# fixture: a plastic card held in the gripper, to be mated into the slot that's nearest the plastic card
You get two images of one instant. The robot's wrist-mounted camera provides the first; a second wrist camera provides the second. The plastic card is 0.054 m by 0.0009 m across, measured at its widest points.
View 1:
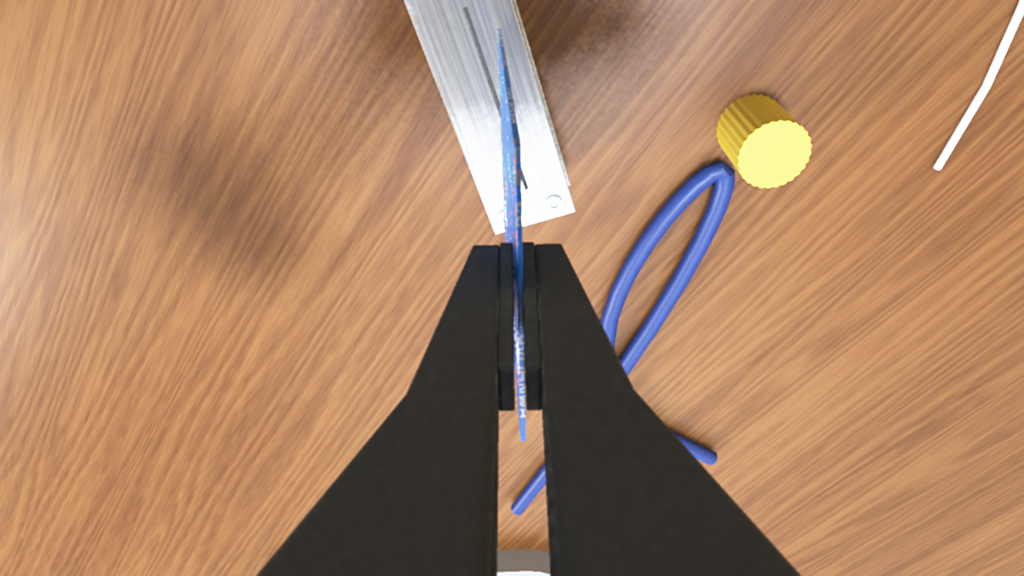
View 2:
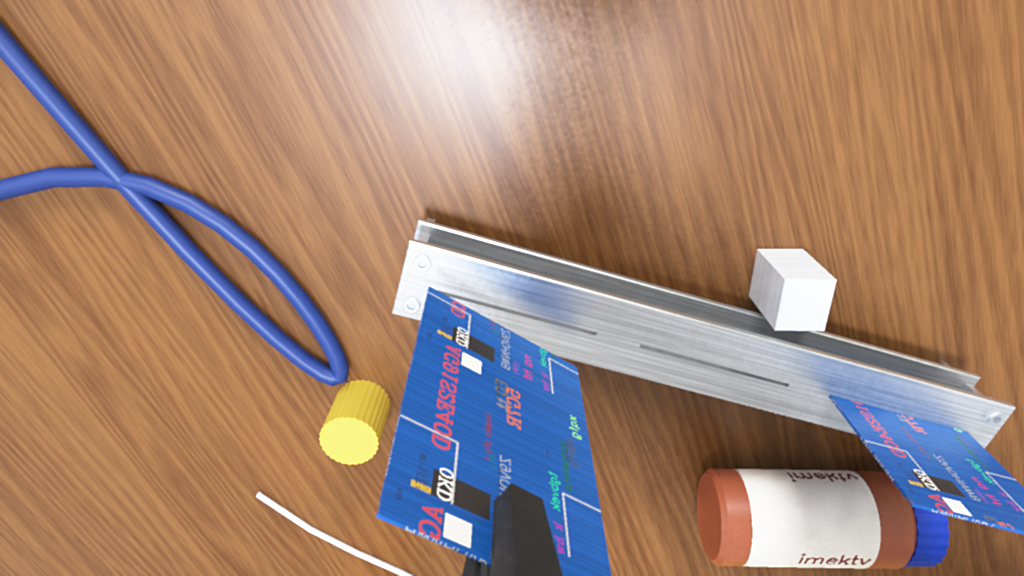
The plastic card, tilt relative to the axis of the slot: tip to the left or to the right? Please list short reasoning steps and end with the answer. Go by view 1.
Tip at (502, 135)
50 mm back along its center line: (510, 215)
If it were straight, that would be at (500, 225)
The difference has a component of 9.5 px to the right
At about 4.93 px/mm, that's 9.5 / 4.93 = 1.9 mm
Its back end leans asin(1.9 / 50) = 2° that way, so its tip points to the left
Answer: left

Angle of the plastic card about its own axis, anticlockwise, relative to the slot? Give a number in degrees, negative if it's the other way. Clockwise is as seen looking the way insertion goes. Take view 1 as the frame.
-17

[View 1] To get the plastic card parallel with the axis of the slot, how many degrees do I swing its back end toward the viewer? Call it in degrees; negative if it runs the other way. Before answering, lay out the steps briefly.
If it were straight, the plastic card would be seen about 21° from end-on
It's seen about 18° from end-on
Its back end leans 21 - 18 = 3° toward the viewer, so its tip points away from the viewer
Answer: -3

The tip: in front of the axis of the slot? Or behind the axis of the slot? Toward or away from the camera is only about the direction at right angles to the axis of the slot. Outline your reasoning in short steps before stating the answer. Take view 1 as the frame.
View 1: tip at (502, 135), slot at (498, 105)
View 2: tip at (505, 328), slot at (517, 313)
Let g be the gap along the axis, d the offset away from view 1's camera, and s the offset to the right in view 1
s ≈ 1.4 mm
In view 1 it looks 7.6 mm out along the axis: 0.32 g + 0.95 d - 0.01 s = 7.6
In view 2 it looks 4.8 mm out along the axis: 0.46 g - 0.53 d + 0.71 s = 4.8
Solving: g = 12.6 mm, d = 3.8 mm
Answer: behind
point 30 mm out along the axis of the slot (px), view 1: (496, 146)
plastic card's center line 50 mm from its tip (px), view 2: (504, 440)
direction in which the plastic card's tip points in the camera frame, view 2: [-0.01, -0.48, 0.88]
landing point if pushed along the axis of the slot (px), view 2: (505, 310)
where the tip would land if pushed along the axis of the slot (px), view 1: (503, 119)
